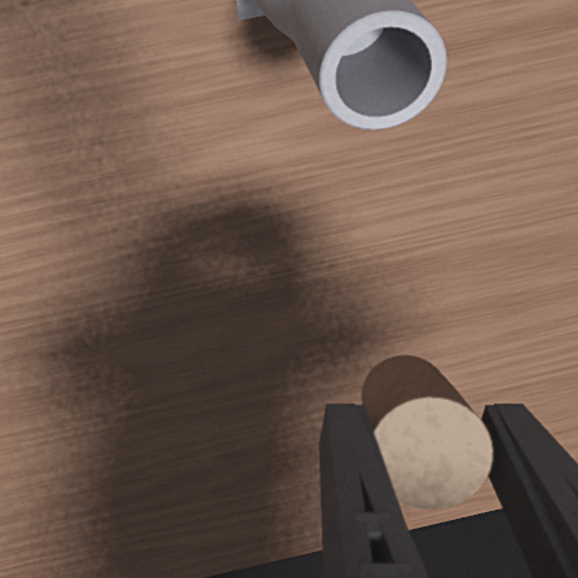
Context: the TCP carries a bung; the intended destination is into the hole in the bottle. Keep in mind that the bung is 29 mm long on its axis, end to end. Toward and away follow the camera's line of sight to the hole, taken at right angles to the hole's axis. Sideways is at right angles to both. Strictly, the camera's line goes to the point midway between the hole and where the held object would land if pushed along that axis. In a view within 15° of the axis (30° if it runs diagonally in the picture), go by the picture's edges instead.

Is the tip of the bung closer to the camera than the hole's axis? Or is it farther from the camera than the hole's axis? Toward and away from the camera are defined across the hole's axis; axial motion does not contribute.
farther

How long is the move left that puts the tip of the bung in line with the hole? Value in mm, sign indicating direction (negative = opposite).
-20.3

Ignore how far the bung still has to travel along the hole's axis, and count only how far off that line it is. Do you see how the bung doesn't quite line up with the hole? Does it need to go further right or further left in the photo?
It needs to go further right.

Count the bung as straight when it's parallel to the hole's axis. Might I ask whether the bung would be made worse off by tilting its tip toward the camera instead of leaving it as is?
No

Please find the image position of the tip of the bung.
[404, 395]

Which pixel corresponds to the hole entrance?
[383, 73]

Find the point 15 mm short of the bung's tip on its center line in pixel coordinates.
[416, 423]

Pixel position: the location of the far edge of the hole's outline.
[401, 110]

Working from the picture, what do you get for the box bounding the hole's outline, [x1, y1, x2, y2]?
[335, 26, 431, 117]

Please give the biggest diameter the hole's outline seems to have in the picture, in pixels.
101

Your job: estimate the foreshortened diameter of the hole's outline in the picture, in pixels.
84

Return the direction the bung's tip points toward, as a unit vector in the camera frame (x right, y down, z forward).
[0.18, -0.21, 0.96]

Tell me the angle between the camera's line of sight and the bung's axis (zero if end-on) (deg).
17.4

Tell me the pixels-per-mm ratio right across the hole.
6.3

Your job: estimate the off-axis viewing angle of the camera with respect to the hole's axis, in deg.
27.0

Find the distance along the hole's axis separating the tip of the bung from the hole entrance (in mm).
37.3

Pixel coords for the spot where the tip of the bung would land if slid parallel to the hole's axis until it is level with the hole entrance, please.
[352, 273]

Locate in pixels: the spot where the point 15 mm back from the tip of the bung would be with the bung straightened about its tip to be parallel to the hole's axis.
[430, 456]

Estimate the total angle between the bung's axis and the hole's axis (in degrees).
23.8
